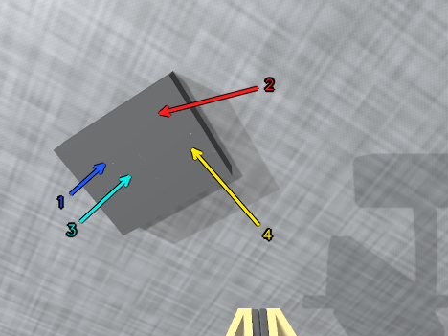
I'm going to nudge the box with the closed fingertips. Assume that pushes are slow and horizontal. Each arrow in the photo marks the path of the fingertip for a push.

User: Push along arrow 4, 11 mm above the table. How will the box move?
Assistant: It slides, and turns counterclockwise by about 20° (seen from above).
